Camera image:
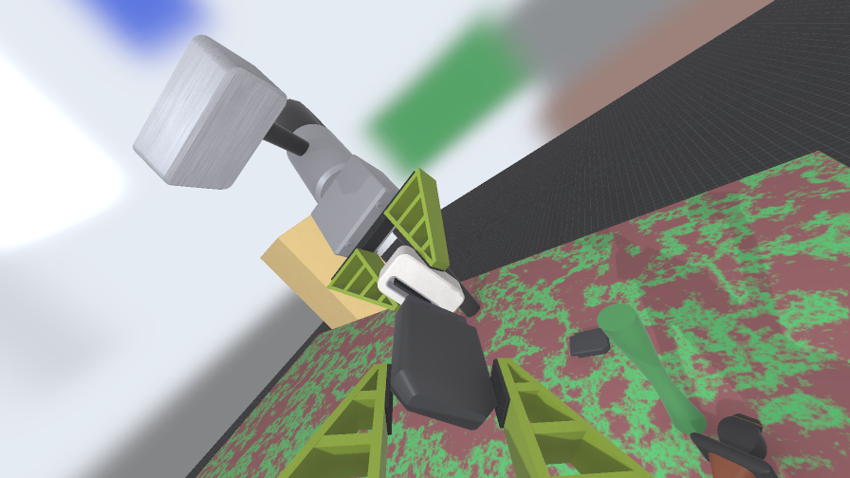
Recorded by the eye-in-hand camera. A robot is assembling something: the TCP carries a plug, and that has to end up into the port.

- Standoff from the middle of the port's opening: 25 mm
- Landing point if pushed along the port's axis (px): [431, 286]
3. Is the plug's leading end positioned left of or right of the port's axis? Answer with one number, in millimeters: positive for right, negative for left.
11
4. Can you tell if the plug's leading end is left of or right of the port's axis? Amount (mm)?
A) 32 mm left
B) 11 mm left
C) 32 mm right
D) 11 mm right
D
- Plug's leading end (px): [435, 310]
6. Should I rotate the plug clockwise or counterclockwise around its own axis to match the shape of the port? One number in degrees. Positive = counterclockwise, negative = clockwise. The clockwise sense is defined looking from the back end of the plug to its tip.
-10
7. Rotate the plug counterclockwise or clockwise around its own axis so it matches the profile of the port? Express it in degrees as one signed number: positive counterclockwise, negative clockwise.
-10
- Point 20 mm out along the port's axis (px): [413, 315]
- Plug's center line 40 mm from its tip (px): [443, 385]
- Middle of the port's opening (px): [413, 296]
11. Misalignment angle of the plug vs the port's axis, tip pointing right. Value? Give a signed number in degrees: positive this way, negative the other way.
2
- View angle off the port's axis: 28°
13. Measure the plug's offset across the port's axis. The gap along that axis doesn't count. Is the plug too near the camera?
Yes
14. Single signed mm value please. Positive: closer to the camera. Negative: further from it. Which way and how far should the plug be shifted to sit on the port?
-4
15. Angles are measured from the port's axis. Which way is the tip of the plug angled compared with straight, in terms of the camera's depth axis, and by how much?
Toward the camera, 8°
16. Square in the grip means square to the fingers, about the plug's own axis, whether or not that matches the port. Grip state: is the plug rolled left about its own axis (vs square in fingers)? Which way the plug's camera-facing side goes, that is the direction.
No
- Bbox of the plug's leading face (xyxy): [403, 294, 466, 326]
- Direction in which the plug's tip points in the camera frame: [-0.03, -0.42, 0.91]
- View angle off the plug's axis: 39°
